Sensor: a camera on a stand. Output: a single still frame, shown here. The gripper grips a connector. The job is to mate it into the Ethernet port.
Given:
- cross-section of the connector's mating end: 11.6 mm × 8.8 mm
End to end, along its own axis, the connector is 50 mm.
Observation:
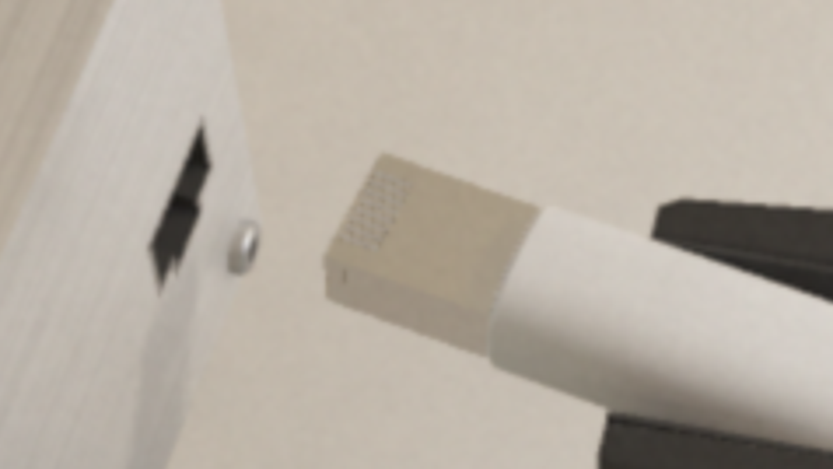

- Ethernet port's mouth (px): (180,205)
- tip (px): (352,225)
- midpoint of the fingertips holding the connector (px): (627,339)
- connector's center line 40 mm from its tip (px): (799,385)
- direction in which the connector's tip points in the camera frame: [-0.92, -0.32, 0.24]
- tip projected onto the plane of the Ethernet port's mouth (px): (186,183)
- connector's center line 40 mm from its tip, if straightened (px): (815,341)
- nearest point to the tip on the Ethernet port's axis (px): (346,247)
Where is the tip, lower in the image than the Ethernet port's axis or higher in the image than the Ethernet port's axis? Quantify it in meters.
higher, 0.0020 m
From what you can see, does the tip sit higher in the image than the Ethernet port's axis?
yes
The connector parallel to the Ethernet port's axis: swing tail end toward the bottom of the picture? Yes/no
no
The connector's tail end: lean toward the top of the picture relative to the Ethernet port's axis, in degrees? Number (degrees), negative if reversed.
-5
